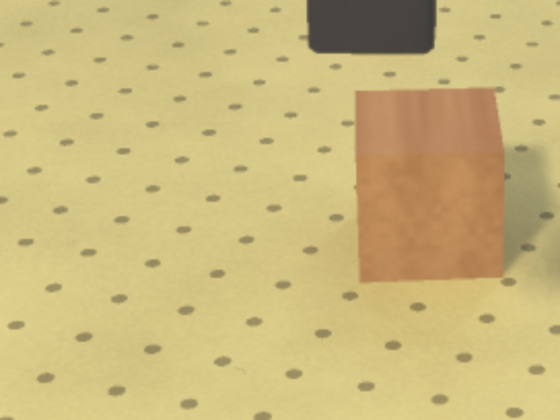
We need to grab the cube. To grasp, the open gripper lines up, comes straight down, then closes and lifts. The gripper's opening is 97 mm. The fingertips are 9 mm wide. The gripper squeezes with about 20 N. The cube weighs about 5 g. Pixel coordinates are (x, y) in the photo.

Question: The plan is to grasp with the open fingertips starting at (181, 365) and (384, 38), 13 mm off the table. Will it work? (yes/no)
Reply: no
